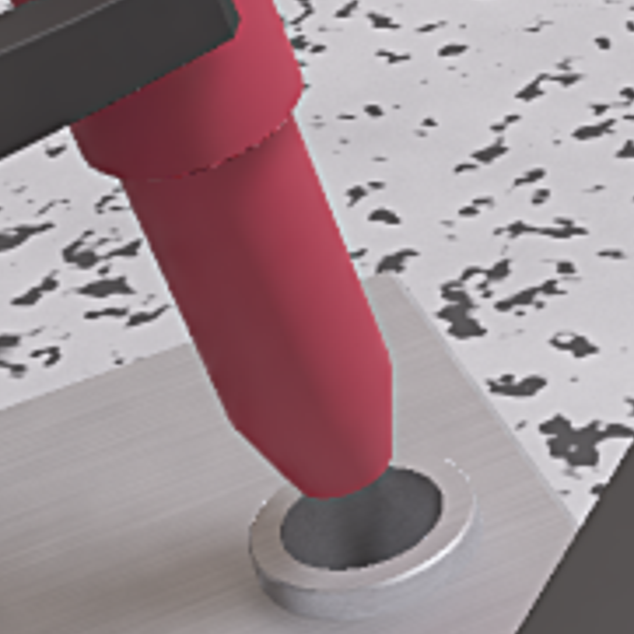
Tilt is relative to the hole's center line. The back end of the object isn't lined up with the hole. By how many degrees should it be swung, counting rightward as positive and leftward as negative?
+5.2°
